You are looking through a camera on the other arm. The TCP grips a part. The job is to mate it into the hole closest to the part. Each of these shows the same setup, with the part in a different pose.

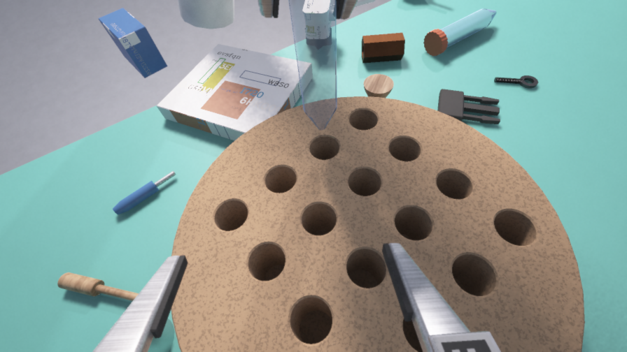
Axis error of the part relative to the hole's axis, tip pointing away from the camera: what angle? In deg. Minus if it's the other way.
0
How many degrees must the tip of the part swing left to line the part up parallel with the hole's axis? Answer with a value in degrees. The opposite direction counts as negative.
0
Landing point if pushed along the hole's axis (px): (322, 144)
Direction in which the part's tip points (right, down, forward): [0.08, 0.55, 0.83]

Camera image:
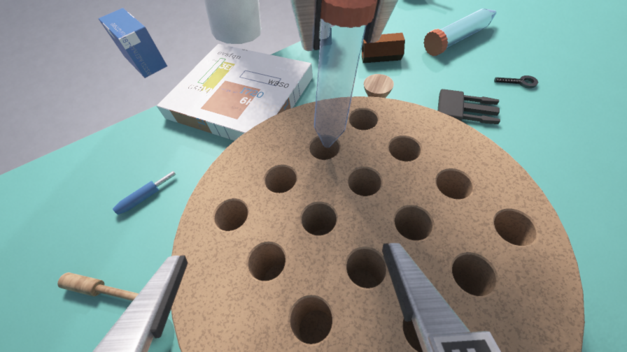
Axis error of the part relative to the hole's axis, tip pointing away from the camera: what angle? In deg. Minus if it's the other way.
-3
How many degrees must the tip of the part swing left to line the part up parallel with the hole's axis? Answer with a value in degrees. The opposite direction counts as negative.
-8
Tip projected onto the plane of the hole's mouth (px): (327, 148)
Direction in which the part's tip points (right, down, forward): [-0.05, 0.60, 0.80]

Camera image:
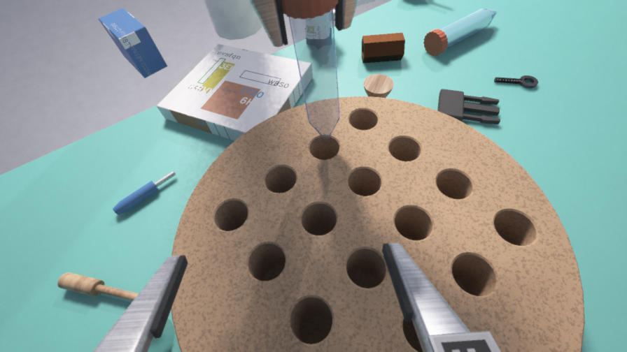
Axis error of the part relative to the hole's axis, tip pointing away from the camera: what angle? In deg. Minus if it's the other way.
-1
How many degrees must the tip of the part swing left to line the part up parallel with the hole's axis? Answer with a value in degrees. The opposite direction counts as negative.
+3
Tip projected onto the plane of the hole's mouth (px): (326, 143)
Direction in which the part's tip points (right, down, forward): [0.13, 0.57, 0.81]

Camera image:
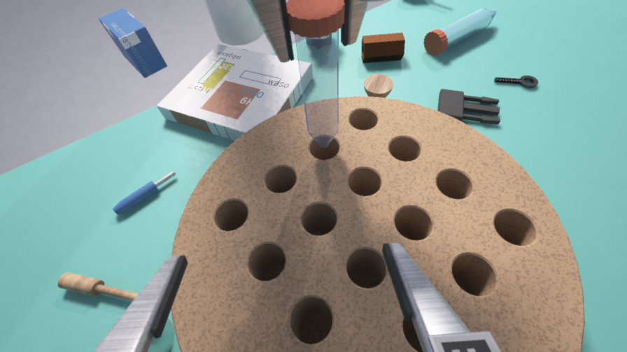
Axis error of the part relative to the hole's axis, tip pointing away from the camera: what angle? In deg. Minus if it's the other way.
0
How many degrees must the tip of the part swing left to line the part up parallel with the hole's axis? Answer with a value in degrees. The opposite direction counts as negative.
0
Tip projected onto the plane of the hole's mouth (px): (324, 146)
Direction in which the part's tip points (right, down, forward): [0.08, 0.55, 0.83]

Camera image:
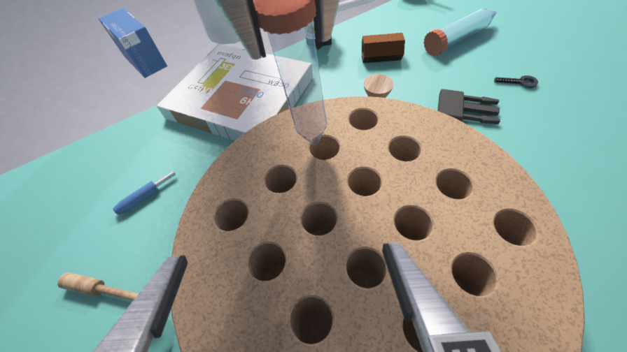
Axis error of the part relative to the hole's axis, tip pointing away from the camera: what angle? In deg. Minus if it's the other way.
+1
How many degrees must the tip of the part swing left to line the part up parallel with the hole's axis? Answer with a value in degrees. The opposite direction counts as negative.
+4
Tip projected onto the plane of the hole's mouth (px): (315, 148)
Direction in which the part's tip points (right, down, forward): [0.15, 0.53, 0.83]
